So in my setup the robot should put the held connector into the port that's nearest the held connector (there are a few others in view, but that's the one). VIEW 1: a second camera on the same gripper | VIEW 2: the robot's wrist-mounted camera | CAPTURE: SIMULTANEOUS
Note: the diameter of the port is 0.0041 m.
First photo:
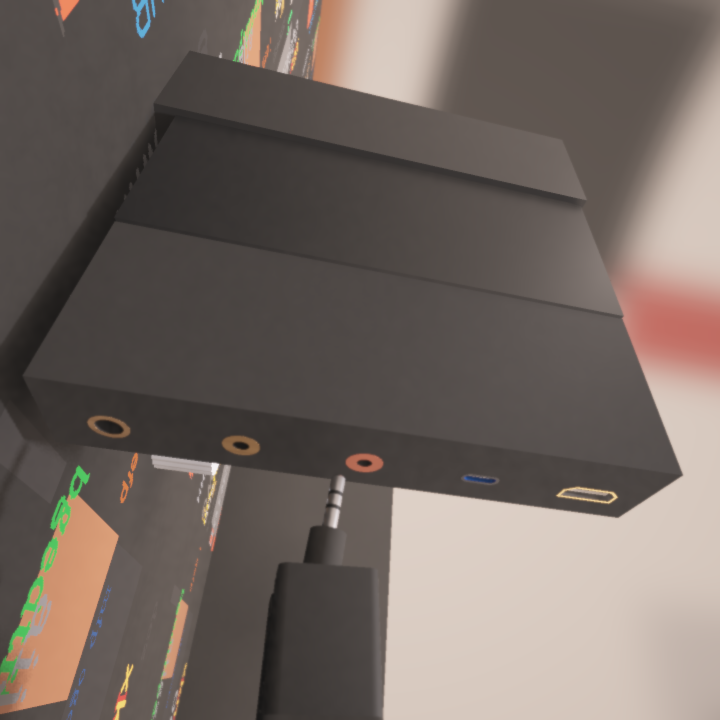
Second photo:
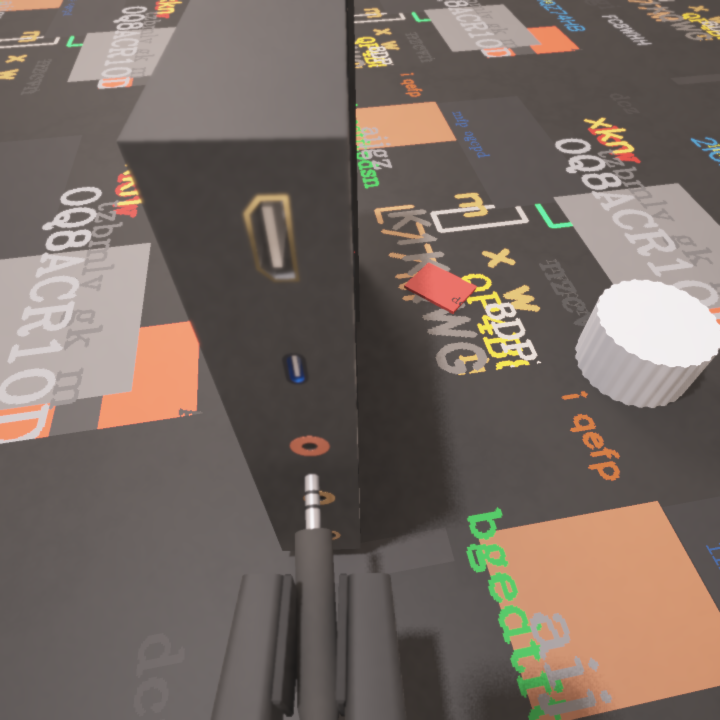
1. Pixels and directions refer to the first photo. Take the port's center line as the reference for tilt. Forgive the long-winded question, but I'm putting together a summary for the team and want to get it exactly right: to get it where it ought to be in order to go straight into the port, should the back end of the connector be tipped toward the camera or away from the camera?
Toward
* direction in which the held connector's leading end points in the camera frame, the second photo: [-0.09, -0.83, 0.55]
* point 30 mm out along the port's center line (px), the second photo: (304, 575)
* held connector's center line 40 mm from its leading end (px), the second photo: (317, 662)
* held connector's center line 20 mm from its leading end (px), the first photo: (323, 558)
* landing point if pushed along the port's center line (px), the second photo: (312, 458)
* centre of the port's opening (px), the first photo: (364, 463)
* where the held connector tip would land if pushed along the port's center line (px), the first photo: (340, 459)

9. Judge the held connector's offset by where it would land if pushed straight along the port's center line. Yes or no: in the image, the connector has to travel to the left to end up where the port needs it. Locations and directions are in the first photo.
No

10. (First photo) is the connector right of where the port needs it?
no

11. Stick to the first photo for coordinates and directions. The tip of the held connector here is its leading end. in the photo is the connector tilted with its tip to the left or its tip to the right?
right
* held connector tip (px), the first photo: (338, 476)
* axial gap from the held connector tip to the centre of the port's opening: 4.7 mm
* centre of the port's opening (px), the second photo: (309, 446)
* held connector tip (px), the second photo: (311, 475)
